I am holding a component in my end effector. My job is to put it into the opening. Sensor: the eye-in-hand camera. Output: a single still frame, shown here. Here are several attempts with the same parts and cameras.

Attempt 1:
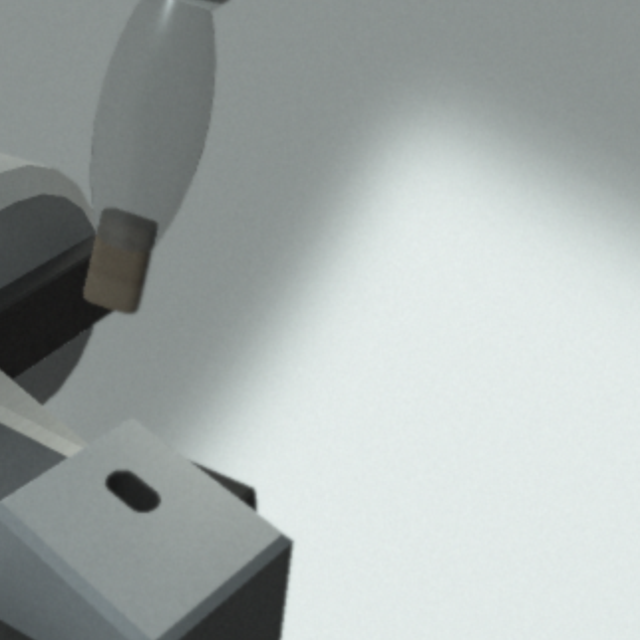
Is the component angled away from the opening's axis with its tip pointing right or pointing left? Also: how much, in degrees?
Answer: 9 degrees left

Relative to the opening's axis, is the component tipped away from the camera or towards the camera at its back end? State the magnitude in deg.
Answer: 7 degrees away

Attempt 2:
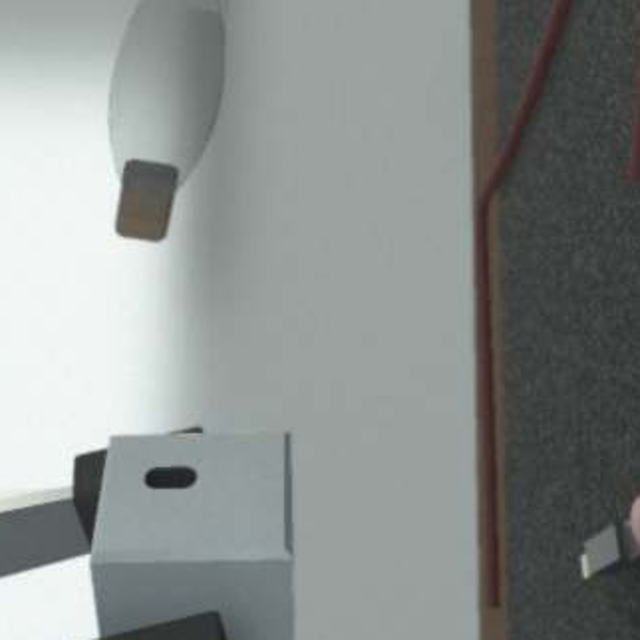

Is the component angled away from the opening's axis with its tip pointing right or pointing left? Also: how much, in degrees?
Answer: 11 degrees left

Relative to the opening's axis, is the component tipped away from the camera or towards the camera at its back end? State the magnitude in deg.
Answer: 9 degrees towards

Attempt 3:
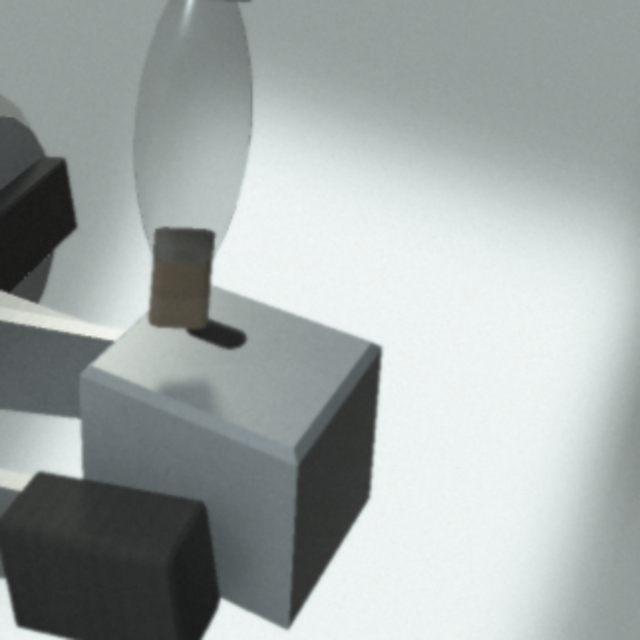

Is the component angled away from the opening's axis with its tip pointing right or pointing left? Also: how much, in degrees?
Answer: 4 degrees left

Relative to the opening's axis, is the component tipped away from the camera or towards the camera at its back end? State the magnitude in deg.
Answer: 12 degrees away
